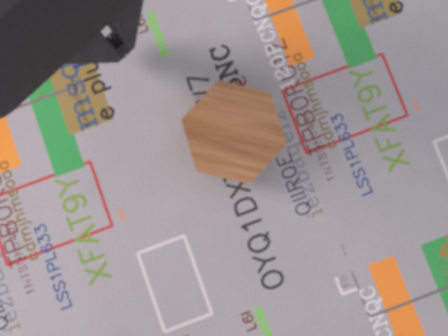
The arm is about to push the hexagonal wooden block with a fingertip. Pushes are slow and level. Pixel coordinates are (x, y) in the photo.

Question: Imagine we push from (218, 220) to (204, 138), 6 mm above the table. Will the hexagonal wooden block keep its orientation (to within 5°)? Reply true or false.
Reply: false
